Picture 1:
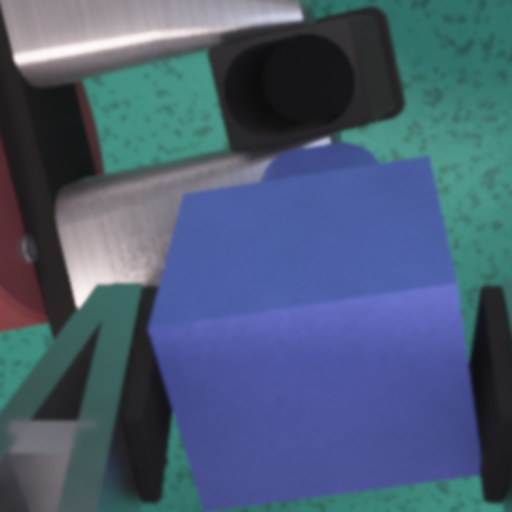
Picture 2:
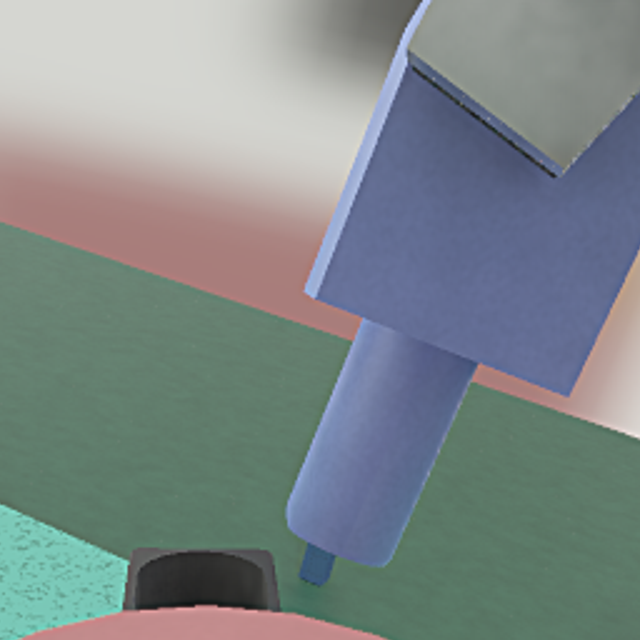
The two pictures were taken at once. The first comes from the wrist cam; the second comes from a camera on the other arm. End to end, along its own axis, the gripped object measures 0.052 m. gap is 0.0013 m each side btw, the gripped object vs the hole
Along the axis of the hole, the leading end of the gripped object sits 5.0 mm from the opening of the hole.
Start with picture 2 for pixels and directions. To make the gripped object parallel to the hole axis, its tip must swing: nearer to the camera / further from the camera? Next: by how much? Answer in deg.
9° further

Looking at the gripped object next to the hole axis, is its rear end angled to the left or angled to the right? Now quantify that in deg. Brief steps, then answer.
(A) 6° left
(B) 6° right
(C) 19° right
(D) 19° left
Tip at [335, 537]
30 mm back along its center line: [448, 272]
If it were straight, that would be at [356, 257]
The difference has a component of 97.9 px to the right
At about 9.98 px/mm, that's 97.9 / 9.98 = 9.8 mm
Its rear end leans asin(9.8 / 30) = 19° that way, so its tip points to the left
=> C

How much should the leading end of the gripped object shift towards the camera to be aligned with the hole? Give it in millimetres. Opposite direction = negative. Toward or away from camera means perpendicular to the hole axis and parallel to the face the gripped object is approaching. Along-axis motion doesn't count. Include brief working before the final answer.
Picture 2: tip at [335, 537], hole at [201, 588]
Picture 1: tip at [322, 180], hole at [288, 86]
Let g be the gap along the axis, d the offset away from picture 2's camera, and s the offset to the right in picture 2
s ≈ 14.5 mm
In picture 2 it looks 6.0 mm out along the axis: 0.91 g + 0.42 d - 0.03 s = 6.0
In picture 1 it looks -0.9 mm out along the axis: 0.25 g - 0.96 d + 0.14 s = -0.9
Solving: g = 5.1 mm, d = 4.4 mm
=> 4.4

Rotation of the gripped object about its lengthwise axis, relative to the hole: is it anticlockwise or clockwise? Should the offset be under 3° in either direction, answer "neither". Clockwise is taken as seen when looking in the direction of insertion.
clockwise

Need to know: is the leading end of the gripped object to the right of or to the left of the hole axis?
right

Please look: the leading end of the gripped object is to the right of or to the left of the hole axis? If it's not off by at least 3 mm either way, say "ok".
right

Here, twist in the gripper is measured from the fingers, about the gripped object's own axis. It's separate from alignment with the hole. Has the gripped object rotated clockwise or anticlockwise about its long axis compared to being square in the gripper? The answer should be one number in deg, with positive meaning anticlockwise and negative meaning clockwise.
10
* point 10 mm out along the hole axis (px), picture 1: [271, 90]
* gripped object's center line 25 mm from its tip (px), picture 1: [322, 267]
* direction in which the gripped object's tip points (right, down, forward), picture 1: [0.00, -0.44, 0.90]
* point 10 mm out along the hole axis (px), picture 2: [202, 503]
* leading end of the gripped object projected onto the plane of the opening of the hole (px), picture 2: [331, 578]
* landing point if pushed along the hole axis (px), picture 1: [329, 174]
